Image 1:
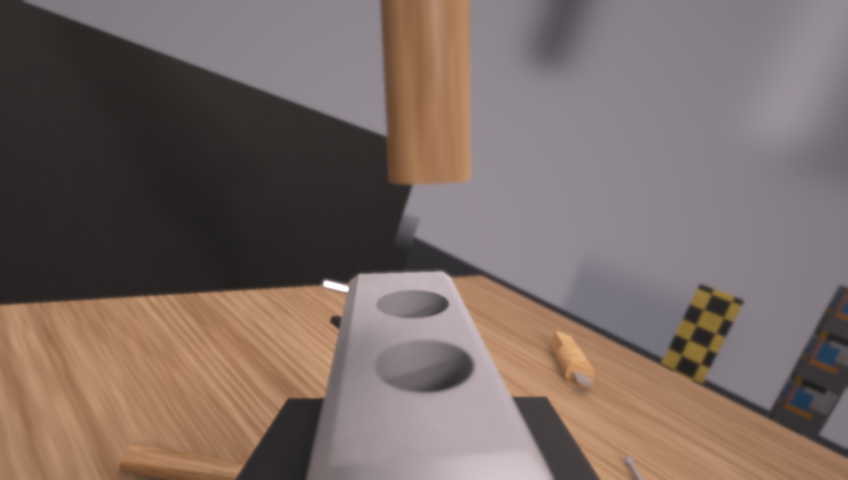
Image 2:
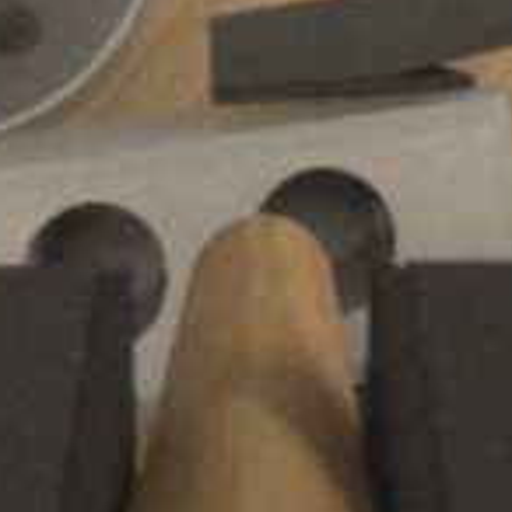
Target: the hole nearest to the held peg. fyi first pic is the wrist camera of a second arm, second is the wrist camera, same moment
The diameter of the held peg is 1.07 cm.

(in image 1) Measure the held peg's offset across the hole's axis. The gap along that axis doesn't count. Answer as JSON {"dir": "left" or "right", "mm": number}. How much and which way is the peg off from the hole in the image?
{"dir": "right", "mm": 0.6}
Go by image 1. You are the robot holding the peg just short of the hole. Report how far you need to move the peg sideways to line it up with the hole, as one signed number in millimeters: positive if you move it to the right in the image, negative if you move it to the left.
-0.6 mm
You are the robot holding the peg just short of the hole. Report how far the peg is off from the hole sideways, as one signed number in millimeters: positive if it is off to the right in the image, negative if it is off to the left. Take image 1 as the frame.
+0.6 mm
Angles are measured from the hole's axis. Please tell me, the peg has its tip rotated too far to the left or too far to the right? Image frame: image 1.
Too far to the right.
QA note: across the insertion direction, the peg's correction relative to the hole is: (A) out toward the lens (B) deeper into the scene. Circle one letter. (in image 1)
A
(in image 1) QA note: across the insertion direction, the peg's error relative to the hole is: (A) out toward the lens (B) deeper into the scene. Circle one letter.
B
